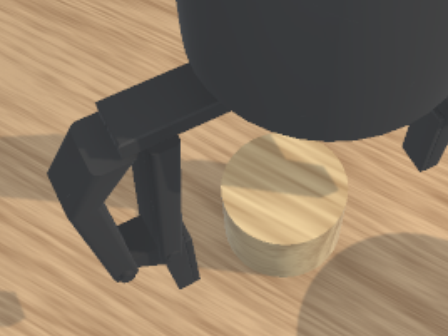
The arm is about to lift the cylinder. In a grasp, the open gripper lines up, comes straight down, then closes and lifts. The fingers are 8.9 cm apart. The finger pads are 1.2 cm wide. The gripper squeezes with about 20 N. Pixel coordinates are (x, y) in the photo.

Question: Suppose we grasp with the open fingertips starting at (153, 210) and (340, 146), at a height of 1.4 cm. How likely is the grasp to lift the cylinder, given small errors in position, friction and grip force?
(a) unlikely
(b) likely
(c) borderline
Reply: c
